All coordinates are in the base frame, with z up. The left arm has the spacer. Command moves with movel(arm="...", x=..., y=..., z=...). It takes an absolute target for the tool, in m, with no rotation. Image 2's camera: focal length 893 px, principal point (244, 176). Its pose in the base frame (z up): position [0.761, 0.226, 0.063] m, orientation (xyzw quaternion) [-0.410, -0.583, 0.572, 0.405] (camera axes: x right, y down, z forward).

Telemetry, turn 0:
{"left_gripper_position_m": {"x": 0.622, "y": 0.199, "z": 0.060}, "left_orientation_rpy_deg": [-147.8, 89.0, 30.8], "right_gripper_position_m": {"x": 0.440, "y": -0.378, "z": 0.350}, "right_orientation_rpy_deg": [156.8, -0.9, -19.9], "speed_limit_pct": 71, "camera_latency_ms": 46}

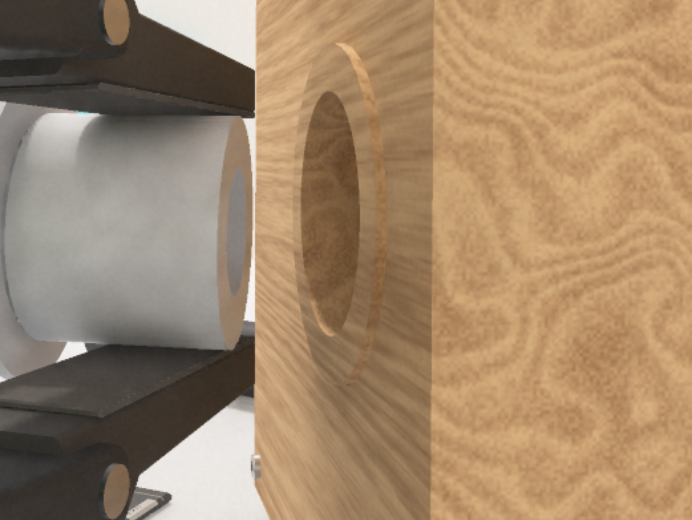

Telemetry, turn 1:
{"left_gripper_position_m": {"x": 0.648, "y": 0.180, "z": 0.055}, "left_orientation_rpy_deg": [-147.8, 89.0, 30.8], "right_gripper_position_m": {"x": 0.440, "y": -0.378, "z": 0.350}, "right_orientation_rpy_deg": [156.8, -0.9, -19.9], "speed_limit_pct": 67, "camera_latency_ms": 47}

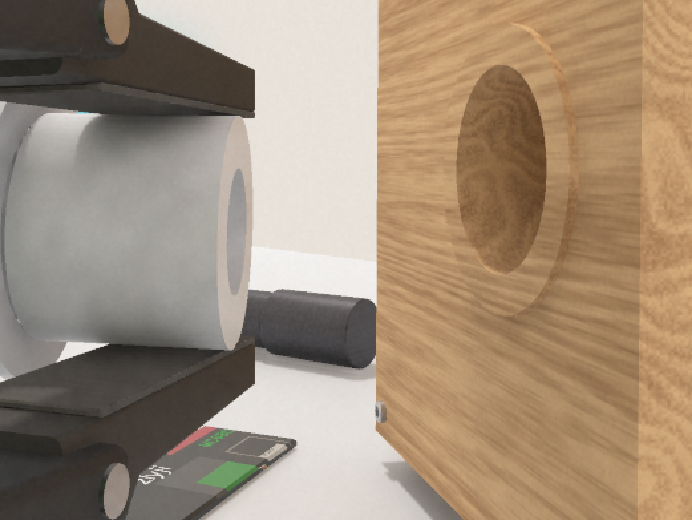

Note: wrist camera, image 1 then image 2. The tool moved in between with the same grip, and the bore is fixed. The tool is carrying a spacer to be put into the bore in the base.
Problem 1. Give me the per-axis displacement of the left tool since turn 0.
{"x": 0.026, "y": -0.019, "z": -0.005}
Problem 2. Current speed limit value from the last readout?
67%
